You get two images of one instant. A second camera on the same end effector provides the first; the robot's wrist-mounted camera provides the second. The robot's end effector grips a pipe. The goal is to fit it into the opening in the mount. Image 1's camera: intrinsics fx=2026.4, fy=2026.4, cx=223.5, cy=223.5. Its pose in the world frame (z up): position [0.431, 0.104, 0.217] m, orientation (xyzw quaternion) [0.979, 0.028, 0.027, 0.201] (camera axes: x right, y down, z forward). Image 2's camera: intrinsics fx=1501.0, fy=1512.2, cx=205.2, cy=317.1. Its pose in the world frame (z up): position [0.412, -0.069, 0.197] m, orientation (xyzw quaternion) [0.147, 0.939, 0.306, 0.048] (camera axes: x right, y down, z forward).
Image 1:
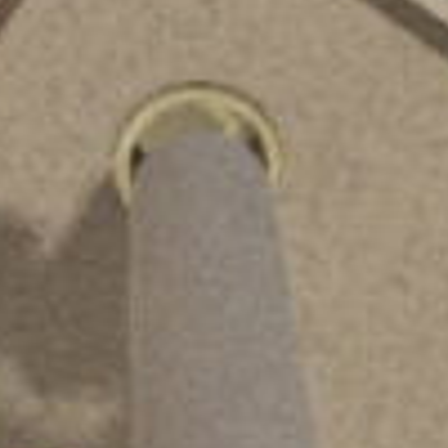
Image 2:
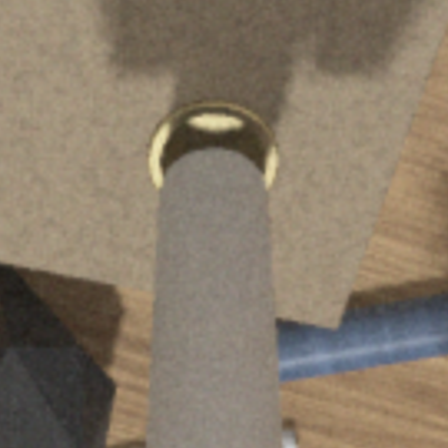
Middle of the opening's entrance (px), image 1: (198,166)
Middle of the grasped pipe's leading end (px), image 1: (200,198)
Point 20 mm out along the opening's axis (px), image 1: (205,245)
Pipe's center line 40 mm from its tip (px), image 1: (218,389)
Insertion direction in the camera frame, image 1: [-0.04, -0.40, 0.92]
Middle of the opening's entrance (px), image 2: (213,162)
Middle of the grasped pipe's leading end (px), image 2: (213,196)
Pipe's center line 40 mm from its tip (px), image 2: (214,394)
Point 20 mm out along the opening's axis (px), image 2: (213,246)
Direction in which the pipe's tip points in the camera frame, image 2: [0.00, -0.59, 0.81]
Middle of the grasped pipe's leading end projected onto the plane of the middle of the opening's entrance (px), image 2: (213,163)
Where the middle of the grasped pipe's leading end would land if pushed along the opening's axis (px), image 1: (198,166)
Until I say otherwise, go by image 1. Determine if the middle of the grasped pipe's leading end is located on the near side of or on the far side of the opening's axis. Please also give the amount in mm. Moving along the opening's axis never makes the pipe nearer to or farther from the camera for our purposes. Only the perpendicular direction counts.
0.0 mm
